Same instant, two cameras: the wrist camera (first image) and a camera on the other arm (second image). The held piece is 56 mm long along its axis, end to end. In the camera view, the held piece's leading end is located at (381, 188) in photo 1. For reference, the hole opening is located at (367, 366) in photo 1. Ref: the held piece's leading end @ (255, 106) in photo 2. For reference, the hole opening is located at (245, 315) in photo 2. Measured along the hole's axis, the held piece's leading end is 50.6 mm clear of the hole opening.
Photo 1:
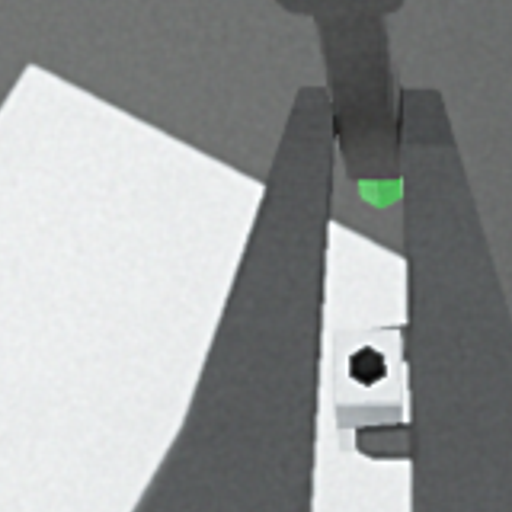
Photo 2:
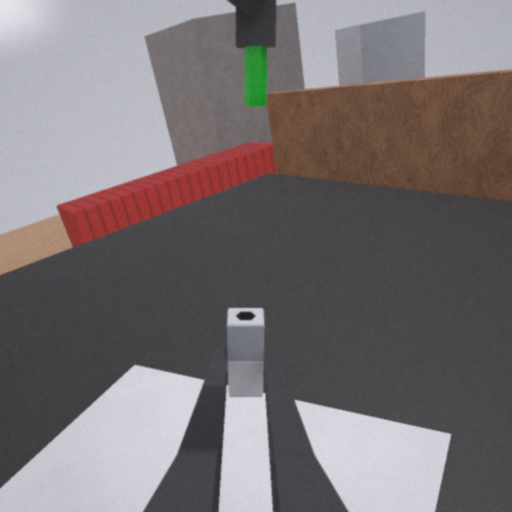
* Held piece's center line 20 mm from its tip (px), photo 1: (367, 95)
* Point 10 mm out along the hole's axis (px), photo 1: (366, 340)
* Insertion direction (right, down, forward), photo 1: [0.03, 0.56, 0.83]
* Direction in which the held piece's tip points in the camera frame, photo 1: [0.08, 0.55, 0.83]
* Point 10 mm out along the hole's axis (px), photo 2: (245, 281)
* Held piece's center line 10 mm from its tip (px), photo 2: (255, 49)
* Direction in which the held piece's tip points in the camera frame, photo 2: [0.00, 0.90, 0.45]
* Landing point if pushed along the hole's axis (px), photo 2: (253, 320)
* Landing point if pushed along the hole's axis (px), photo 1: (384, 350)

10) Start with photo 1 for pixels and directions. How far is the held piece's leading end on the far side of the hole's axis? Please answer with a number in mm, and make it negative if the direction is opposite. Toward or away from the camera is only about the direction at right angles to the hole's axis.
2

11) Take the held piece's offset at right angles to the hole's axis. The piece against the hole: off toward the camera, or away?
away

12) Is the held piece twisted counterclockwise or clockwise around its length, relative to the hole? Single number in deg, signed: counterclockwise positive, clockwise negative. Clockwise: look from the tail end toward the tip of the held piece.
-2.1

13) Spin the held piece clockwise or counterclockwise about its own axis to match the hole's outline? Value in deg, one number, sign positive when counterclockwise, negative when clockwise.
2.1

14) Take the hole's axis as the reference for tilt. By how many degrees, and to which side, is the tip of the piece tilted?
3.1° to the right

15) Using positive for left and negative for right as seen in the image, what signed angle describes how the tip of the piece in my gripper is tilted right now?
-3.1°

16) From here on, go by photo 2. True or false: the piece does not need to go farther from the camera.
False

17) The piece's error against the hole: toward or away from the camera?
Toward
